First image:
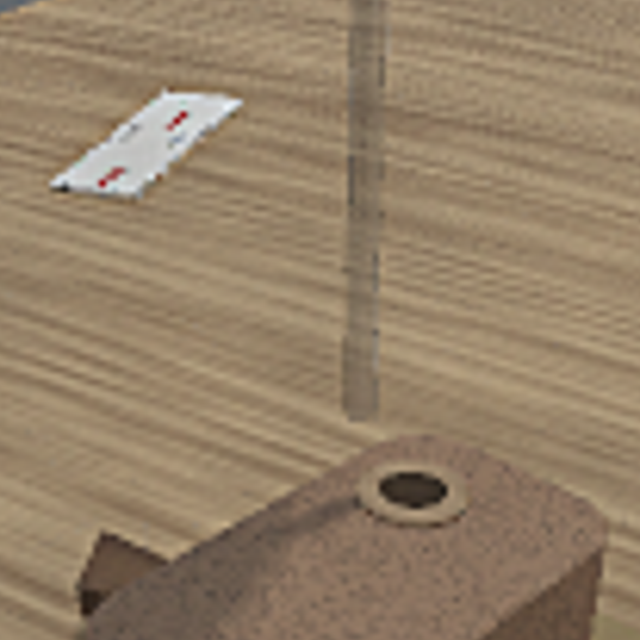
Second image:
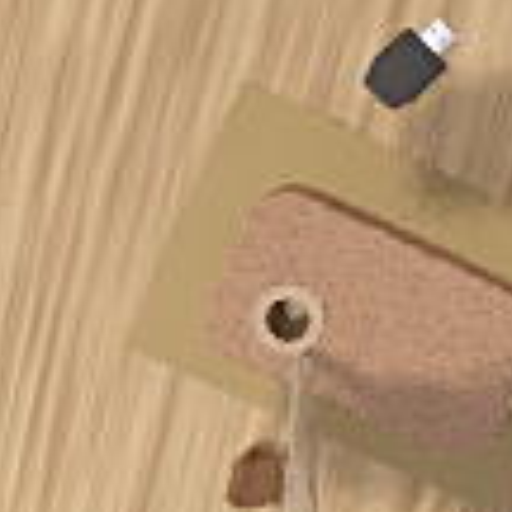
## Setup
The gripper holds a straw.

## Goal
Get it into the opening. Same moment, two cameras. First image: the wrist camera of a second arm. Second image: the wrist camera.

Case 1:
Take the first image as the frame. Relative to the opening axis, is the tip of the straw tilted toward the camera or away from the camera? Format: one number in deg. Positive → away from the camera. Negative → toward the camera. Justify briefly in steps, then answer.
If it were straight, the straw would be seen about 61° from end-on
It's seen about 58° from end-on
Its back end leans 61 - 58 = 3° toward the camera, so its tip points away from the camera
Answer: 3
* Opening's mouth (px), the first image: [413, 489]
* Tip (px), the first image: [359, 413]
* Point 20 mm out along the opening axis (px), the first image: [422, 365]
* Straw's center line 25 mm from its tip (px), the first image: [363, 249]
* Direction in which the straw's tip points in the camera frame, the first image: [-0.06, 0.82, 0.57]
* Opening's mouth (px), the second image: [288, 320]
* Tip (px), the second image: [303, 366]
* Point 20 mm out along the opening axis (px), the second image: [282, 338]
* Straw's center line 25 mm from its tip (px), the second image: [302, 399]
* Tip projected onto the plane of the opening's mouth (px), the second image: [306, 352]
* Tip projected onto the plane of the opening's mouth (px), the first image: [355, 494]
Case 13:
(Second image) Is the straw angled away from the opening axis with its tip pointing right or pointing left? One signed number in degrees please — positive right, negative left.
-3
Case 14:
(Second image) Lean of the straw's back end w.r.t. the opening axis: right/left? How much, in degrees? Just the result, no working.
Right, 3°
